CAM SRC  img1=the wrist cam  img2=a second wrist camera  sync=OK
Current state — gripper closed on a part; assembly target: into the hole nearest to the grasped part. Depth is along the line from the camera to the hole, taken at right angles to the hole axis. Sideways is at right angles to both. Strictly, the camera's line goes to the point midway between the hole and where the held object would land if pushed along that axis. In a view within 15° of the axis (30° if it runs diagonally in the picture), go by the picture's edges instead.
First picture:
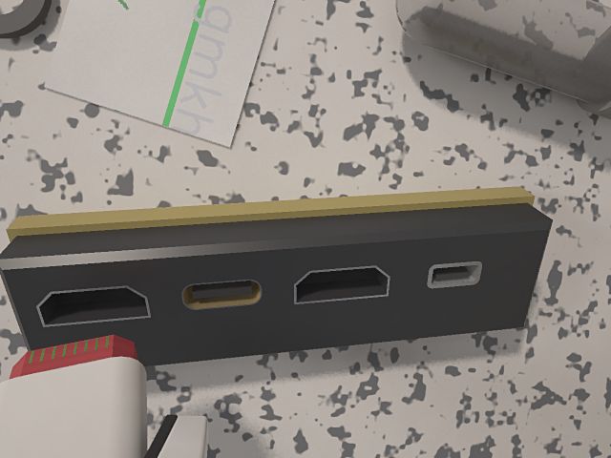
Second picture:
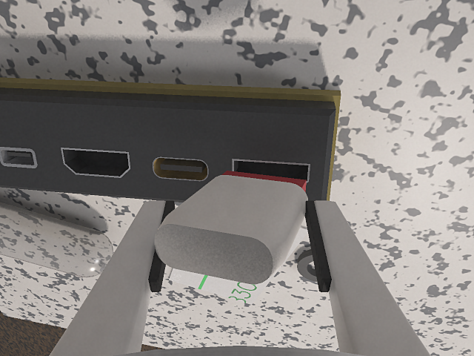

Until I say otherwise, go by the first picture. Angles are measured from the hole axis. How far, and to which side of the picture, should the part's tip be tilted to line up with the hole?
10° to the right
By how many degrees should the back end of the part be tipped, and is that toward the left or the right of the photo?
10°, toward the left.
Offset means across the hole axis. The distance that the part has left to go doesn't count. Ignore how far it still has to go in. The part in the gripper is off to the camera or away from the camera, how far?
Away from the camera, 1.7 mm.
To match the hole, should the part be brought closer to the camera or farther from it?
Closer
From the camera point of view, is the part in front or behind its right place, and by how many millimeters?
Behind, 1.7 mm
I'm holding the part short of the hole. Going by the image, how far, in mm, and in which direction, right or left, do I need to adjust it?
1.0 mm, left
